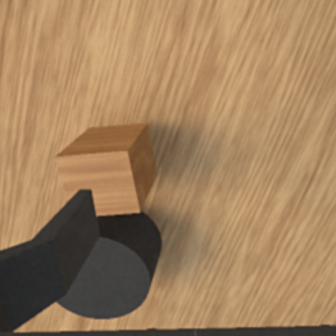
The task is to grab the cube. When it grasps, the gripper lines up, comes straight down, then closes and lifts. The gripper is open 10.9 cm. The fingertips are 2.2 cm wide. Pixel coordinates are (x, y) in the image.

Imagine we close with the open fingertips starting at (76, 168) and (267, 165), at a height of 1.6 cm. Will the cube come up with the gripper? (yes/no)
yes
